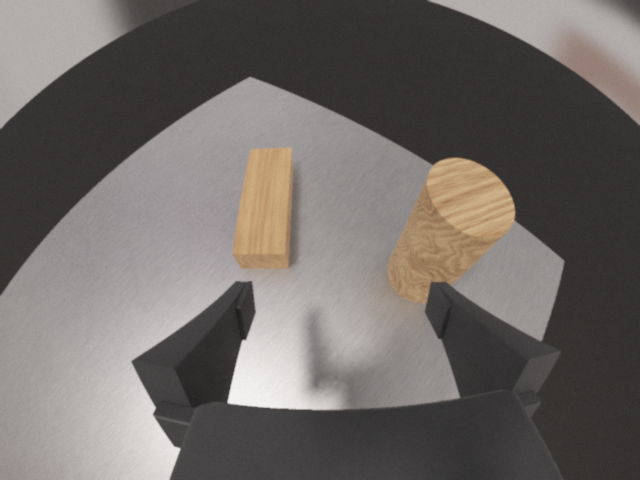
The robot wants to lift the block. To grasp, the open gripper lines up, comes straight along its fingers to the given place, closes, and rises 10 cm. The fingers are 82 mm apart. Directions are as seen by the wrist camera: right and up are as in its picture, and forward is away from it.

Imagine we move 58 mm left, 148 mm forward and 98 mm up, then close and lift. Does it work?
Yes.

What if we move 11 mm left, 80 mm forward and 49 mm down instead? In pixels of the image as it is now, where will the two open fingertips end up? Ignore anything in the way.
(265, 337) and (371, 338)

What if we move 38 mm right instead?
(337, 297) and (492, 292)
